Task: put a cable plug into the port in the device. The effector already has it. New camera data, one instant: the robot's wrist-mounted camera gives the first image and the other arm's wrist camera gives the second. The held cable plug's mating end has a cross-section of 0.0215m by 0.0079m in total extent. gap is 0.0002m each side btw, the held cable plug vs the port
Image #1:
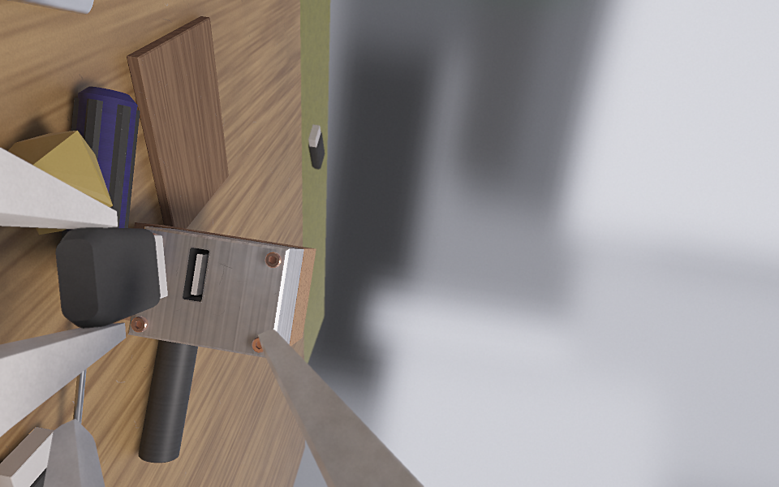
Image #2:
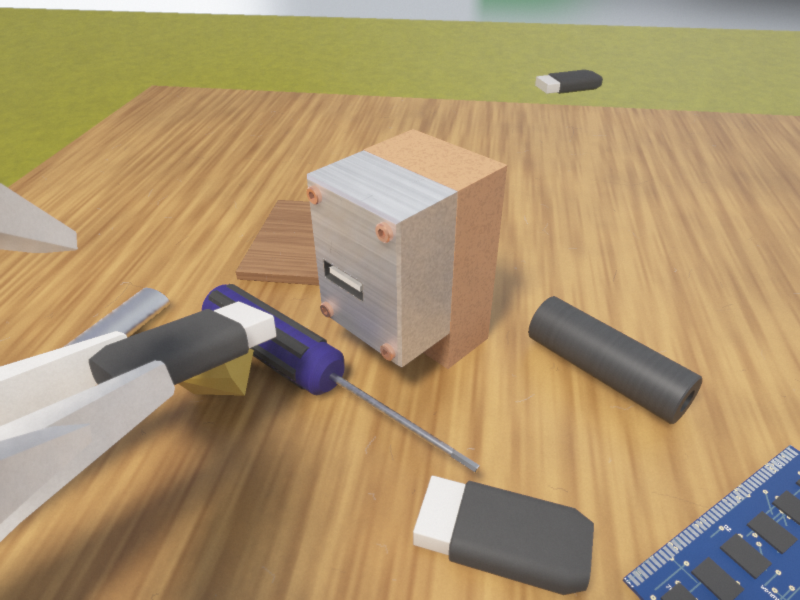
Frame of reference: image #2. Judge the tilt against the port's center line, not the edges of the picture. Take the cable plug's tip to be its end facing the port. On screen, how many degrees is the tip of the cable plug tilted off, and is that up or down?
6.6°, down
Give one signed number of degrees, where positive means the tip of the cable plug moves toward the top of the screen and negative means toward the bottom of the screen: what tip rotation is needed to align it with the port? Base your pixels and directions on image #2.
6.6
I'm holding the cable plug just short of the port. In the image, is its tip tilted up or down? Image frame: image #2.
Down
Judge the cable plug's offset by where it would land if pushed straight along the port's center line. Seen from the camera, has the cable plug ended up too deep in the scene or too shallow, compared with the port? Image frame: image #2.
Too deep
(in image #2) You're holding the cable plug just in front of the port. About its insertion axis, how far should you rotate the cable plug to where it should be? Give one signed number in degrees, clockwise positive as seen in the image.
+13.5°
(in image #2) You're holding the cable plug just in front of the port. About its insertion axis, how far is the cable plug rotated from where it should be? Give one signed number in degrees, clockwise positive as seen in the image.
-13.5°
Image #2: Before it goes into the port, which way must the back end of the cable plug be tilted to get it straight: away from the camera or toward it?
The back end must be tilted 6.7° away from the camera.
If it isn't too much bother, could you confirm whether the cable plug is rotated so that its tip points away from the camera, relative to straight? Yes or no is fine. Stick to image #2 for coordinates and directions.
Yes
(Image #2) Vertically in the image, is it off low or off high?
High
